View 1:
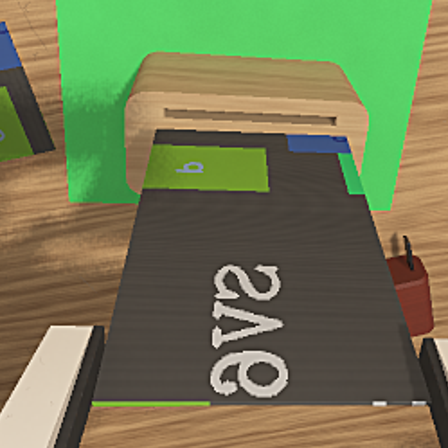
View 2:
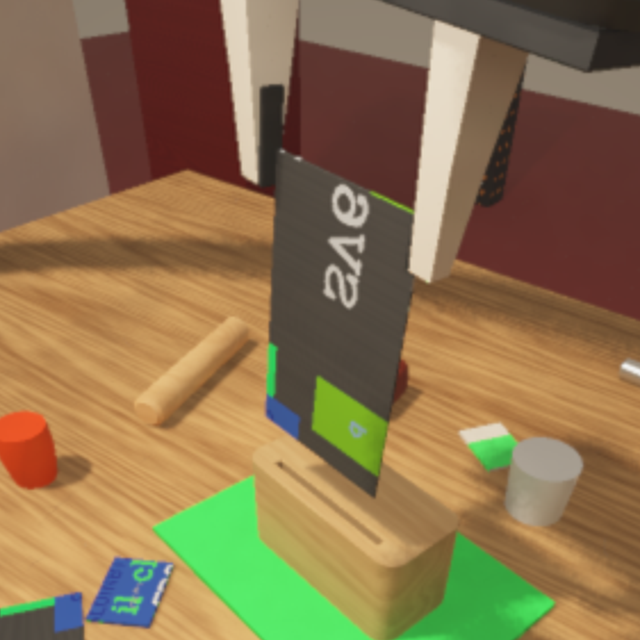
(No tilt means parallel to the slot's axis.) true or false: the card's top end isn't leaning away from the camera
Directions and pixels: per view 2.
false

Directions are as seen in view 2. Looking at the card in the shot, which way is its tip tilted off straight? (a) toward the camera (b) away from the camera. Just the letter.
a

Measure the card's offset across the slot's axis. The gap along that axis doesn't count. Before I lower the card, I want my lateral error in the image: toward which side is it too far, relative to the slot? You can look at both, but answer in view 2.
The left.

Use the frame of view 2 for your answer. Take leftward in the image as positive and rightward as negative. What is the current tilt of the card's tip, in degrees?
4.7°

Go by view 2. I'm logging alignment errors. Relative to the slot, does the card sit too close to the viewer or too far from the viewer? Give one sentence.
It sits too close to the viewer.
